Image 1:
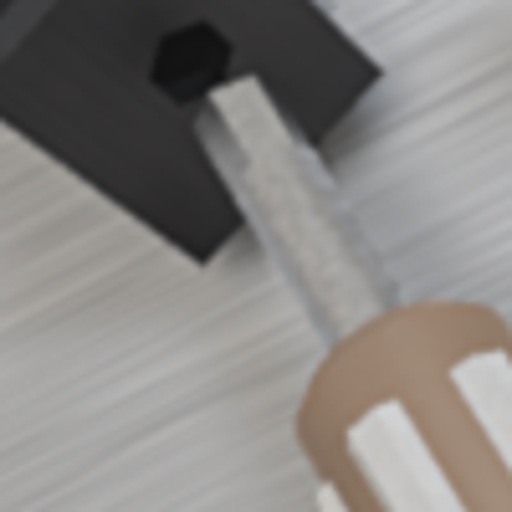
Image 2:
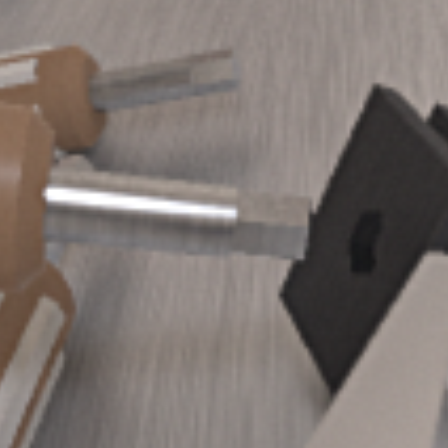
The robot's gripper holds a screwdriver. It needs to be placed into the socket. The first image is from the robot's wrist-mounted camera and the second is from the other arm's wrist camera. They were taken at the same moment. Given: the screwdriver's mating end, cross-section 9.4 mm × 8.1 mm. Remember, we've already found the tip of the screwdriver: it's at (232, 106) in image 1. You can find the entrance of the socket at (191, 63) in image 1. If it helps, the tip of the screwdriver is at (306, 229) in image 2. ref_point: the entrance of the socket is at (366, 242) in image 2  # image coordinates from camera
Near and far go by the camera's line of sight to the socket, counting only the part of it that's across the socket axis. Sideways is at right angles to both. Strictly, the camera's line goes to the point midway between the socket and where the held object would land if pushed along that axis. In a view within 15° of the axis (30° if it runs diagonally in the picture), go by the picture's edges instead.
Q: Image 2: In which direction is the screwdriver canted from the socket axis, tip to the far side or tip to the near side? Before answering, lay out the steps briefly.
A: If it were straight, the screwdriver would be seen about 63° from end-on
It's seen about 78° from end-on
Its rear end leans 78 - 63 = 15° to the far side, so its tip points to the near side
So: near side
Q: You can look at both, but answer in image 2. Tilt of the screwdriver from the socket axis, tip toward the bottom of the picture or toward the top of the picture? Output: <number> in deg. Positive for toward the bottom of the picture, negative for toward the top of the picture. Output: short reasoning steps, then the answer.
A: Tip at (306, 229)
30 mm back along its center line: (78, 206)
If it were straight, that would be at (89, 178)
The difference has a component of 30.7 px toward the bottom of the picture
At about 8.17 px/mm, that's 30.7 / 8.17 = 3.8 mm
Its rear end leans asin(3.8 / 30) = 7° that way, so its tip points toward the top of the picture
So: -7
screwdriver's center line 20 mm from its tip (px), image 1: (322, 252)
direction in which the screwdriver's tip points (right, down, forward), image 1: [-0.51, -0.81, 0.31]
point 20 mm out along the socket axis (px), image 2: (233, 212)
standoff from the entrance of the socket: 9.5 mm
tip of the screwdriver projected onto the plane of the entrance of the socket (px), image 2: (367, 242)
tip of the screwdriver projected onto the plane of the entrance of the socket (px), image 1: (192, 61)
